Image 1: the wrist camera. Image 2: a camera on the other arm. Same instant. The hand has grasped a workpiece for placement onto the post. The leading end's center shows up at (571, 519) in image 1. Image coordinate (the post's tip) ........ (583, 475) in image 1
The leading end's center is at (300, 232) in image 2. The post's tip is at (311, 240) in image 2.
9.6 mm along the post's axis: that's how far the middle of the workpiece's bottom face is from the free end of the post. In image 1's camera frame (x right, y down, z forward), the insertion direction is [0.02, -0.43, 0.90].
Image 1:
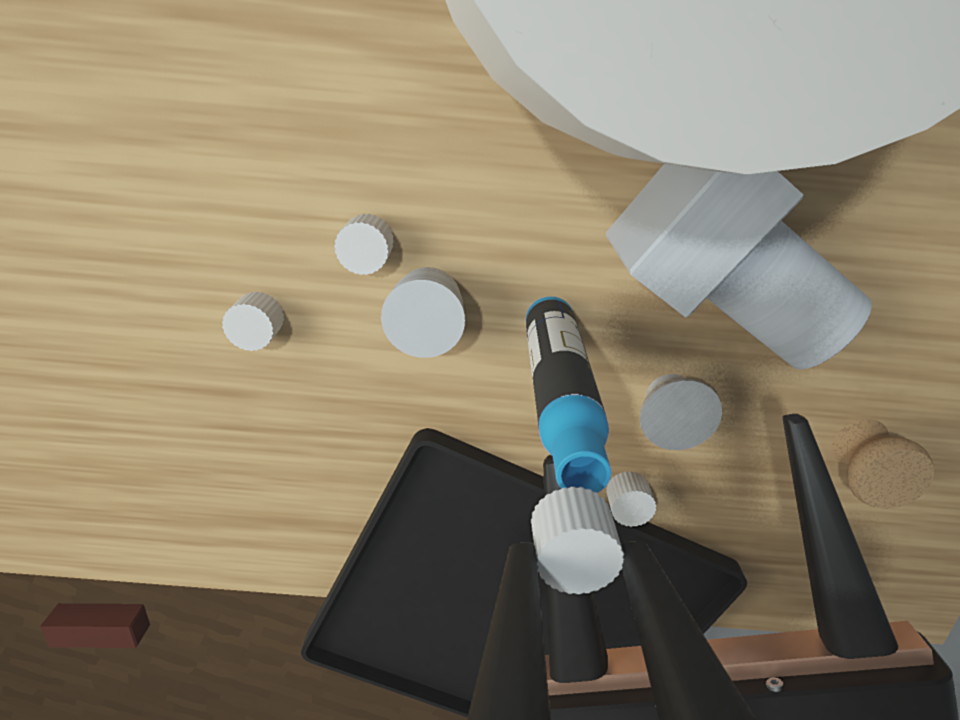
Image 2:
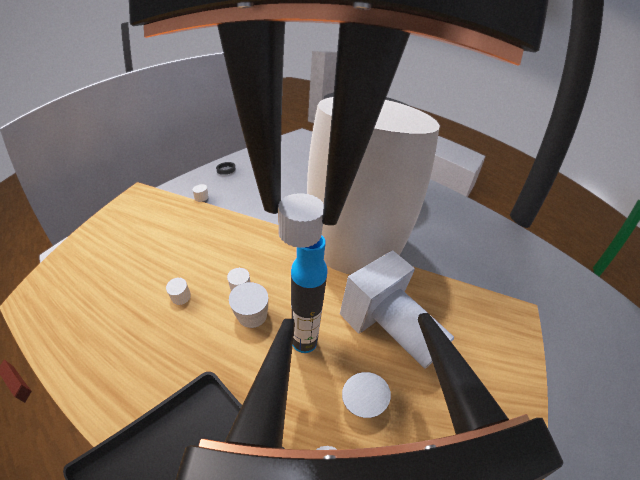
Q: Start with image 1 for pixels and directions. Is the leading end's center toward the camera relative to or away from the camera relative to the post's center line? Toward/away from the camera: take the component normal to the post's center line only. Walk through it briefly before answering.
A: Image 1: leading end at (571, 519), post at (583, 475)
Image 2: leading end at (300, 232), post at (311, 240)
Let g be the gap along the axis, d the offset away from image 1's camera, and s the offset to the right in image 1
s ≈ -5.3 mm
In image 1 it looks 10.1 mm out along the axis: 0.6 g + 0.8 d + 0.02 s = 10.1
In image 2 it looks 3.5 mm out along the axis: 0.74 g - 0.67 d - 0.02 s = 3.5
Solving: g = 9.6 mm, d = 5.5 mm
Answer: Away
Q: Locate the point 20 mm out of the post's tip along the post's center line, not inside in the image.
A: (594, 526)
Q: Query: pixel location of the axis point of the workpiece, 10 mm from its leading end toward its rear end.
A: (577, 547)
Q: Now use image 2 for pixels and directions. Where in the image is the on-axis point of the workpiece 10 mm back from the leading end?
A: (301, 215)
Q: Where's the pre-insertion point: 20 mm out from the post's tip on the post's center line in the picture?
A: (313, 208)
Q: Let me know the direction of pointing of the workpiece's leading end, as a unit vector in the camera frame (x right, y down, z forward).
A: [-0.09, 0.72, 0.69]
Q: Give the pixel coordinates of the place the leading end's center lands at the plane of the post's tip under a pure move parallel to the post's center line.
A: (299, 247)
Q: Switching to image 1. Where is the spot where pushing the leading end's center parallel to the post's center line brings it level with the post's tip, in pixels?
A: (567, 495)
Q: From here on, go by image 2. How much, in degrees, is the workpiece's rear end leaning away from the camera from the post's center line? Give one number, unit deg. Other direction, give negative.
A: -1
